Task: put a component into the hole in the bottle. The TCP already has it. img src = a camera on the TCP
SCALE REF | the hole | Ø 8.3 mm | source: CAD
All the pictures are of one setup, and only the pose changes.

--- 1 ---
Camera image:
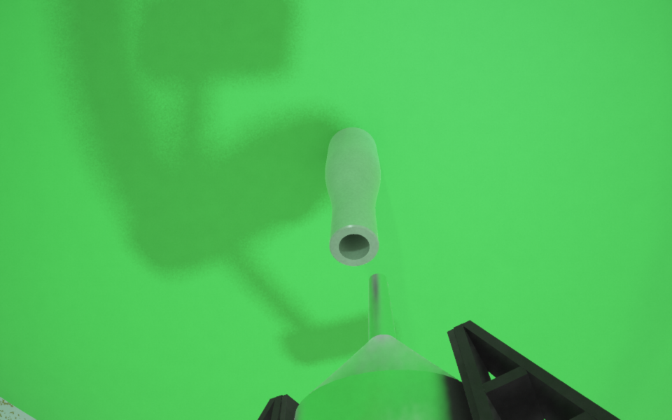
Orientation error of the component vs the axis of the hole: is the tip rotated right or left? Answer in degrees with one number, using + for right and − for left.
0
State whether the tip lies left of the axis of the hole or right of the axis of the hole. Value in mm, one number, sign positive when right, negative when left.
5.9
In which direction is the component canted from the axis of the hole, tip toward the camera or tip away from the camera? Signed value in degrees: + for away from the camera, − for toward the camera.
0
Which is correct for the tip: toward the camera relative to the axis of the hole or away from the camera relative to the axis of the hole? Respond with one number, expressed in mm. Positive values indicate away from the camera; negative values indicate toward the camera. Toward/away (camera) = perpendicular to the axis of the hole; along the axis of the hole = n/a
10.5
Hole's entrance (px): (354, 247)

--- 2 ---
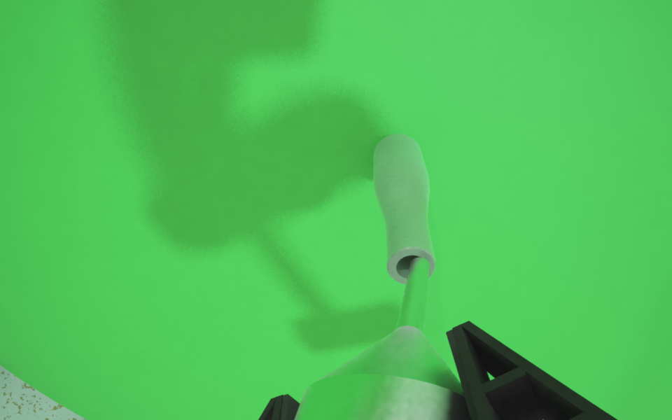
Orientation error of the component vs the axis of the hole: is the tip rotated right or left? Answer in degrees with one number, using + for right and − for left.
11
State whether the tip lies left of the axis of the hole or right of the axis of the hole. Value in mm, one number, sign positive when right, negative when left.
2.4
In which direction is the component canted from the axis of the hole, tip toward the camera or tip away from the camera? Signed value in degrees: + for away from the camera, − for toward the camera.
-3
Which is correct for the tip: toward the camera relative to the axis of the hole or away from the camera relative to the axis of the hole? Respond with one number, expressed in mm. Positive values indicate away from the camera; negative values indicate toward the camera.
-1.1
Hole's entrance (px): (411, 267)

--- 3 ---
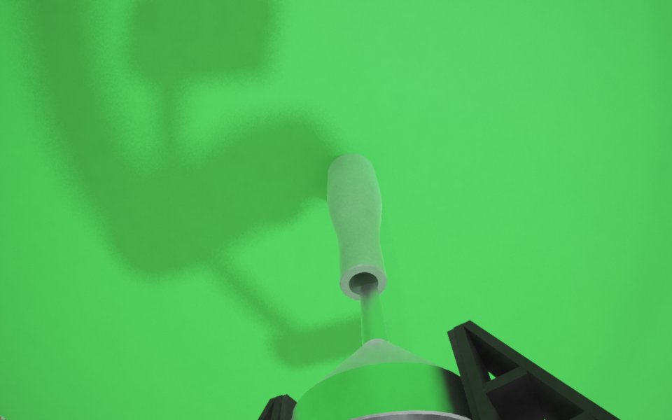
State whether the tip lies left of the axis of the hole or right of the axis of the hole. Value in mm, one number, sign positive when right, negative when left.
1.3
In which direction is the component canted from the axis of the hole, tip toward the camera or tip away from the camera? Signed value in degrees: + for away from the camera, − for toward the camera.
5
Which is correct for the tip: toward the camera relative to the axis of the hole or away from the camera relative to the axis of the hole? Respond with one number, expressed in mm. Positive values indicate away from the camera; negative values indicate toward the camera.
2.5
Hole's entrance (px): (363, 283)

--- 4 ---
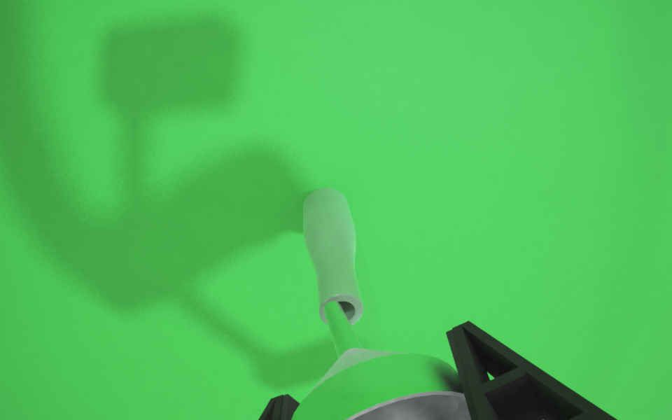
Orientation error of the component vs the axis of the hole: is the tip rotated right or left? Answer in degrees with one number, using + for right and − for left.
-8
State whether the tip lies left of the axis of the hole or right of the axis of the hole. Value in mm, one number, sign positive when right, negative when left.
-2.5
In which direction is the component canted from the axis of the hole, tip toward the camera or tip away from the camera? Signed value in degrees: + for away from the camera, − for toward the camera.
6
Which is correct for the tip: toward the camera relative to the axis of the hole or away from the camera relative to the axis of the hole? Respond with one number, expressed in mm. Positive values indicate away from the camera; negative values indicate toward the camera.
-3.8
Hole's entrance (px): (341, 312)

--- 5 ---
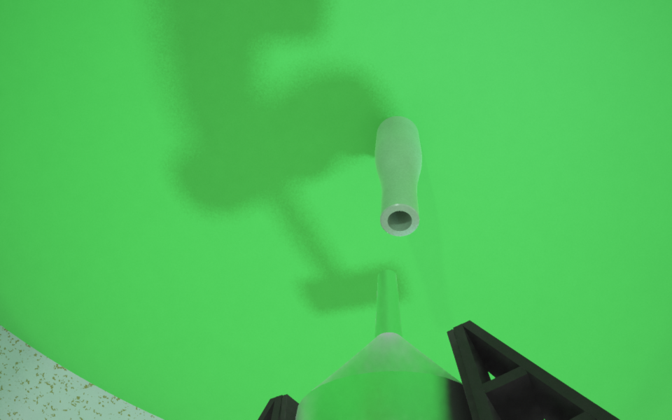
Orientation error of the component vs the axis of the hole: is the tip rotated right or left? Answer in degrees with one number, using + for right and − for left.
-3
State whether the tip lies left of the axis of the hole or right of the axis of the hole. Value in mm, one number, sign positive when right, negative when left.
-3.6
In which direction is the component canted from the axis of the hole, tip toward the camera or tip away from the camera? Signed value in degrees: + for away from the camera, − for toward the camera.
3
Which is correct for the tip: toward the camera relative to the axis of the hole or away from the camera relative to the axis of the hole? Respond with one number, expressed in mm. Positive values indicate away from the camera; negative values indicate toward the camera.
-1.0
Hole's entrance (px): (399, 221)
